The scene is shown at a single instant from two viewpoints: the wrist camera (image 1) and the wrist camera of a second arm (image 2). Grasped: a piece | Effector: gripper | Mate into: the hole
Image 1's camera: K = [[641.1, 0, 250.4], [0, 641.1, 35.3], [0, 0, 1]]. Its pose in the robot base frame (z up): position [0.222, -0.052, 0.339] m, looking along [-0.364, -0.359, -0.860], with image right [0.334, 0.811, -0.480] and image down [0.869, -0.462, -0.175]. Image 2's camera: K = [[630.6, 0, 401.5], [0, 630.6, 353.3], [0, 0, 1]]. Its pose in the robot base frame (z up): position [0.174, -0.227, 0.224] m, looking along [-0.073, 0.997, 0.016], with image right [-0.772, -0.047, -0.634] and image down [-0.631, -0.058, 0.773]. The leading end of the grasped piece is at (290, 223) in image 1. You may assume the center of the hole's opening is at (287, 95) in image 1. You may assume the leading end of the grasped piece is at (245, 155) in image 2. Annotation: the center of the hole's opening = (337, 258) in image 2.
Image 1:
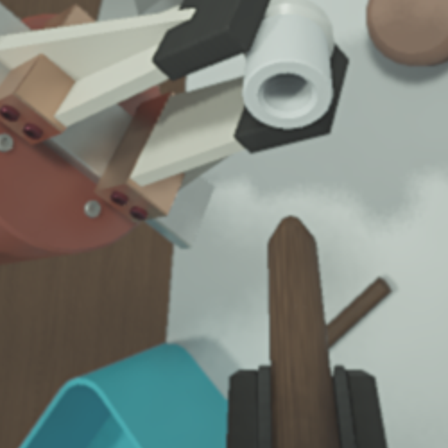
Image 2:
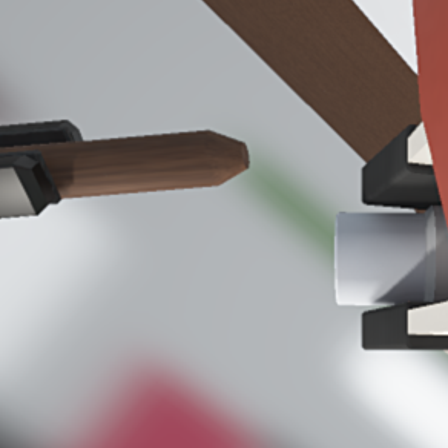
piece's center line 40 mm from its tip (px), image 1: (303, 418)
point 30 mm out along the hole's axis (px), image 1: (287, 210)
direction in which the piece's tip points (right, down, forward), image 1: [0.01, -0.46, 0.89]
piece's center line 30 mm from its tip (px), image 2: (85, 169)
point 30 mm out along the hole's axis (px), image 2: (185, 257)
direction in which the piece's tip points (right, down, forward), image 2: [1.00, -0.07, -0.06]
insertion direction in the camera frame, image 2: [1.00, 0.00, 0.05]
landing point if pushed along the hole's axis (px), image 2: (333, 156)
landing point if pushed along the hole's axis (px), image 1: (290, 167)
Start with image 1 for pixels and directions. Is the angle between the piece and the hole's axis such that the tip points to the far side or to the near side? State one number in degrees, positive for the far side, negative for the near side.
7
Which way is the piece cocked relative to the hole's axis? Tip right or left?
left
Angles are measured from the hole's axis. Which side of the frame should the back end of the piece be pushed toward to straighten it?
Left
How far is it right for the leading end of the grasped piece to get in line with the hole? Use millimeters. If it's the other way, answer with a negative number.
-0.5
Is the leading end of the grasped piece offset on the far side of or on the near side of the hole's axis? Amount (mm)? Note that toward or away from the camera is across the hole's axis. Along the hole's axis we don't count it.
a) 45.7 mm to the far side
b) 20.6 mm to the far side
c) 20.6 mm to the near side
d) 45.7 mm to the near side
b
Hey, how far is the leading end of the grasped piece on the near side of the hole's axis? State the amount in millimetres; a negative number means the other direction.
-20.6
